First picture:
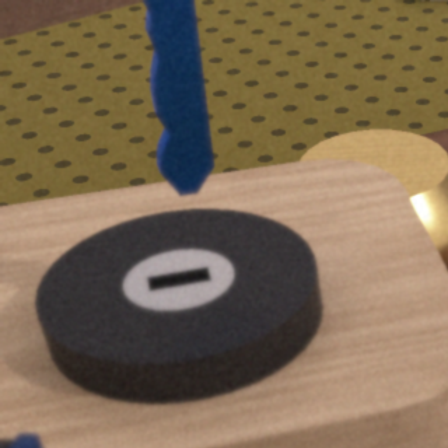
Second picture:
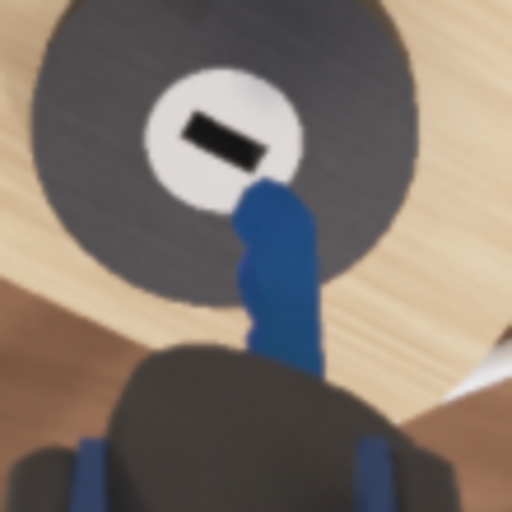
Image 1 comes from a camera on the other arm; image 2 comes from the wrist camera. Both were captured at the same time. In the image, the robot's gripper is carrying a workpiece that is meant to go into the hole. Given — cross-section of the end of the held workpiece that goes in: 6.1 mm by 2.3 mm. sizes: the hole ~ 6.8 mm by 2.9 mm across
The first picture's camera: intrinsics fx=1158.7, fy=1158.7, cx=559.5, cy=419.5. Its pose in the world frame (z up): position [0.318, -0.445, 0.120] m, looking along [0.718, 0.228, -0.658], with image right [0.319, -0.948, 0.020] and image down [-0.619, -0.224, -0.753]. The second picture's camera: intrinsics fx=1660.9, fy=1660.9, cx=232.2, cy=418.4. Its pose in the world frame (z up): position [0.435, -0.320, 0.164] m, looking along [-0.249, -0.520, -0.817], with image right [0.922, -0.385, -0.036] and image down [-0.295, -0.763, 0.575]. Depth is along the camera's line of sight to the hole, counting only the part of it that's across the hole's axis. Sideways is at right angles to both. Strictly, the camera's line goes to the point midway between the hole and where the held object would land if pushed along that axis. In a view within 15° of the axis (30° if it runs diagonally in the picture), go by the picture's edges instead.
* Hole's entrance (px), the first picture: [179, 279]
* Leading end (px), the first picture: [186, 189]
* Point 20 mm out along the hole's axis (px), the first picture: [140, 115]
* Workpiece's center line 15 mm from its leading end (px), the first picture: [168, 59]
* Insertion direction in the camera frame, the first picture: [-0.02, 0.75, 0.66]
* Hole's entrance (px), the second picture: [223, 142]
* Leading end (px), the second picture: [268, 192]
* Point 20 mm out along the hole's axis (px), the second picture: [212, 269]
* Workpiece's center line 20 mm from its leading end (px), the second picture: [274, 353]
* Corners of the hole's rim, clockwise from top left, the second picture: [194, 107], [270, 147], [252, 176], [177, 137]
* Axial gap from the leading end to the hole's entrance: 9.7 mm
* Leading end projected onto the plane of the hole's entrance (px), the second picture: [271, 134]
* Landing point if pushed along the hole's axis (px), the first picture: [202, 263]
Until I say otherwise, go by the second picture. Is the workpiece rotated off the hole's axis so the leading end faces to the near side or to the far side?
Near side
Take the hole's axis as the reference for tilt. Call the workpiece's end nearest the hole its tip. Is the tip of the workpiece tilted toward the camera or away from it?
toward
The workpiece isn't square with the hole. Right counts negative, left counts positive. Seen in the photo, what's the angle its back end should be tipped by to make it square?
2°
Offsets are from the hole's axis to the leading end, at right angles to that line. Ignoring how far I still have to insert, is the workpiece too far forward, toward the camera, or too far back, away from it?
It's too far forward.
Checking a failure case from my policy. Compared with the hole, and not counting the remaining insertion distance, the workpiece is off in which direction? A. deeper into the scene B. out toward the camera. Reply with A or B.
B
